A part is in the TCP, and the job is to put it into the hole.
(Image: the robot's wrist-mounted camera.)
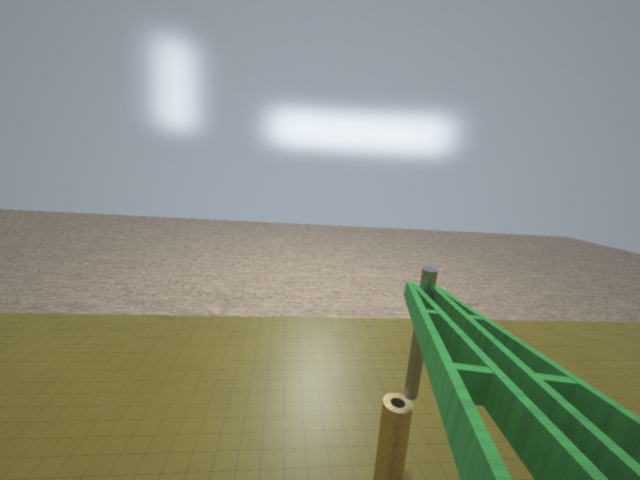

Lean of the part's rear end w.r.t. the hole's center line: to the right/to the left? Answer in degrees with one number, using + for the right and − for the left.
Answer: 0
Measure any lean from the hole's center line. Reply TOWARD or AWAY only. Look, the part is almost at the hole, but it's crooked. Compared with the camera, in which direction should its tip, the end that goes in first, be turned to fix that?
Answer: TOWARD
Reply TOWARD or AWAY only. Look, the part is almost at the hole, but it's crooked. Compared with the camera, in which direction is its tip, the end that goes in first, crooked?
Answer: AWAY
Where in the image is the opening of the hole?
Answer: (397, 402)
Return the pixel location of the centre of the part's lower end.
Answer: (410, 398)
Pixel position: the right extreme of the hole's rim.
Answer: (405, 404)
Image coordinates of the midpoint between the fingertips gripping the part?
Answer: (420, 290)
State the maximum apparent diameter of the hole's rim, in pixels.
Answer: 15 px
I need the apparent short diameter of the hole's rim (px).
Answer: 9 px
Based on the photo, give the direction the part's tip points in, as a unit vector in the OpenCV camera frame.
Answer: [-0.05, 0.96, 0.27]
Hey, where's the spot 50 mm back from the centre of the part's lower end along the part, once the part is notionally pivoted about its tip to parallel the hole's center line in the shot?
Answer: (427, 276)
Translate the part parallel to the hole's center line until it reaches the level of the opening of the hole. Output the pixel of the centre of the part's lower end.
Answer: (409, 403)
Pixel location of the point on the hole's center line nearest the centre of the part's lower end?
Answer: (398, 397)
